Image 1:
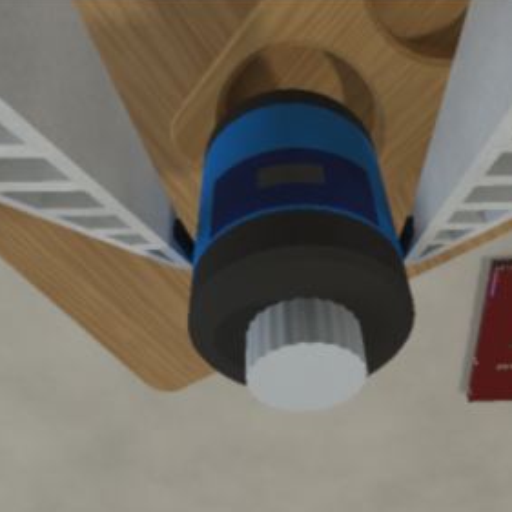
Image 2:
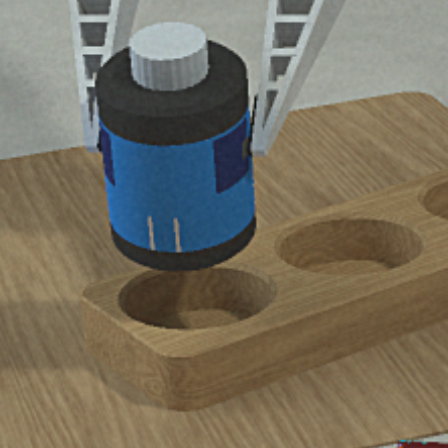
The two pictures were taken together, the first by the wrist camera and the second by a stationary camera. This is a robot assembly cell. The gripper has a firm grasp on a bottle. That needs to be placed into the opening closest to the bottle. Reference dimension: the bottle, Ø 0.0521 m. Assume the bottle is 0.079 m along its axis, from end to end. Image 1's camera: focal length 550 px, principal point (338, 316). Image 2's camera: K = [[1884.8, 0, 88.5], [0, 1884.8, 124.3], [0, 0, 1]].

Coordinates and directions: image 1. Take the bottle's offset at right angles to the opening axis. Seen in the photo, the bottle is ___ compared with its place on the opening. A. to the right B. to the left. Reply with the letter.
B
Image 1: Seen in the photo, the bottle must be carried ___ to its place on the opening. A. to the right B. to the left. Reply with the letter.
A
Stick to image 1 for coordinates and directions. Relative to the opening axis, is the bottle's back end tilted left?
no
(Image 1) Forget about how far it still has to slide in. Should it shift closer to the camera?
Yes
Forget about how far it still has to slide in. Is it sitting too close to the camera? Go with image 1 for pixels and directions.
No
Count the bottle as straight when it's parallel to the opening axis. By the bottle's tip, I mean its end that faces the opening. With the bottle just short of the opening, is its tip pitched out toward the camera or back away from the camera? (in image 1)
Out toward the camera
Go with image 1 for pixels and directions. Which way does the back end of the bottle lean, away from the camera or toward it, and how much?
Away from the camera, 11 degrees.
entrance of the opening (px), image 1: (300, 133)
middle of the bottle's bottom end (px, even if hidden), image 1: (291, 167)
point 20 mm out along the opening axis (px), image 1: (300, 155)
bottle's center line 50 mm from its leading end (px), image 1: (300, 283)
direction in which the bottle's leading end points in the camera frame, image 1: [-0.10, -0.75, 0.65]
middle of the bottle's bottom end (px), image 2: (183, 231)
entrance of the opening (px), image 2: (197, 293)
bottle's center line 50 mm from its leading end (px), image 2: (173, 113)
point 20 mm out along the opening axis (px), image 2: (193, 243)
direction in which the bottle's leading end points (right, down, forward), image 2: [0.09, 0.84, 0.53]
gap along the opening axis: 25.1 mm
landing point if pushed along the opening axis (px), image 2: (189, 294)
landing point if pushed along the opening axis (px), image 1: (293, 137)
